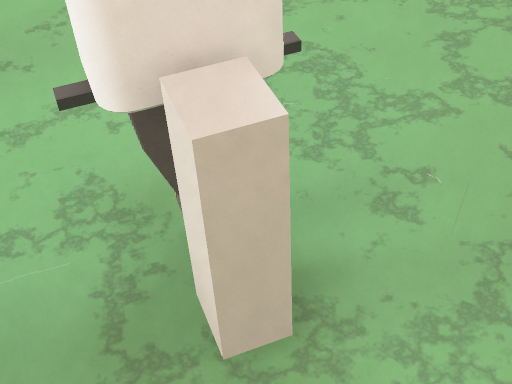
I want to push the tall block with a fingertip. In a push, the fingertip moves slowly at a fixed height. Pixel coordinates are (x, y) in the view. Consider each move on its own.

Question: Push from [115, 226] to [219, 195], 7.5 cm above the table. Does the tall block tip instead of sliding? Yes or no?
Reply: Yes

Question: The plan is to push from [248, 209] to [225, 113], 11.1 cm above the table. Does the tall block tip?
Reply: Yes
